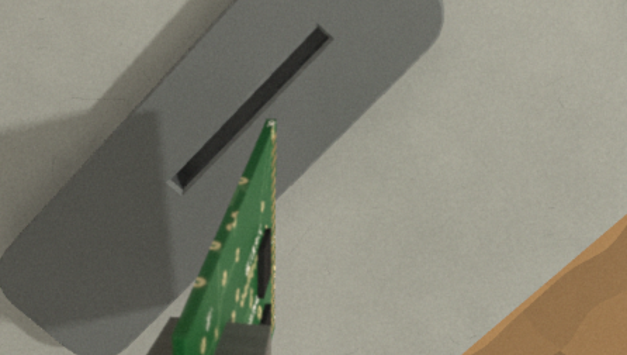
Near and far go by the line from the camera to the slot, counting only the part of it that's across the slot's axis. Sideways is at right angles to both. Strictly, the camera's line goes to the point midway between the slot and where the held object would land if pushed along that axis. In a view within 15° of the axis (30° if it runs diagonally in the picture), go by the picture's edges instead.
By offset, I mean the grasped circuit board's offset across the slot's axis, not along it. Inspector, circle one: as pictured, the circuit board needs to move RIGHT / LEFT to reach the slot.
Left
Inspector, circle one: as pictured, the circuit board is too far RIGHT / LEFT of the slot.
Right
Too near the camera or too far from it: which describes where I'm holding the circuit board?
Too far from it.
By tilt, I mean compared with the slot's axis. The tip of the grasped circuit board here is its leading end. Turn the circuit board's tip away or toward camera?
away
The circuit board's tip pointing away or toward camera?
toward
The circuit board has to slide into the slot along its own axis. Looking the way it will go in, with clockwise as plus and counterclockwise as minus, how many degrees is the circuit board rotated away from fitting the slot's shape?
-41°
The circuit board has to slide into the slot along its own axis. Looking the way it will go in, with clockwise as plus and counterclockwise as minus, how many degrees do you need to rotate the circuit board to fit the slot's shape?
+41°
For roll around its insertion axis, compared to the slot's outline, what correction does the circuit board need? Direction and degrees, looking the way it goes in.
Clockwise 41°
